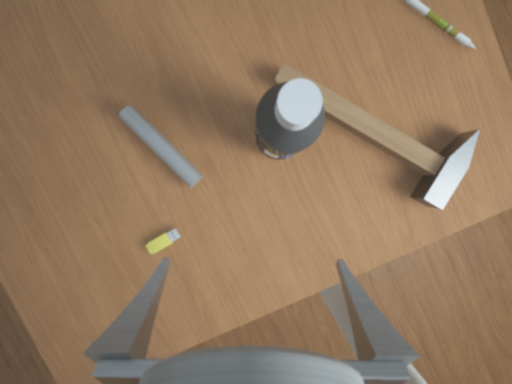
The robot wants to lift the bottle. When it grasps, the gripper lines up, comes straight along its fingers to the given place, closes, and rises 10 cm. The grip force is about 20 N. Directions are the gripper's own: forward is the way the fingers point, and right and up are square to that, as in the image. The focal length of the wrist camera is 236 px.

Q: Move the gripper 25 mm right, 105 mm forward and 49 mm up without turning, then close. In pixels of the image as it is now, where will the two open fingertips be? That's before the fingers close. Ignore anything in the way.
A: [226, 108] and [347, 110]

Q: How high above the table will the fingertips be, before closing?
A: 93 mm

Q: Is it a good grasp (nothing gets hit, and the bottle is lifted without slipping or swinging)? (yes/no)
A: yes

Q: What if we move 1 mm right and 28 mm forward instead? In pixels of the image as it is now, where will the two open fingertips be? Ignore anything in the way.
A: [183, 223] and [326, 224]

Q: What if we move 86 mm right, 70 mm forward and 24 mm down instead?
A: [298, 208] and [407, 209]
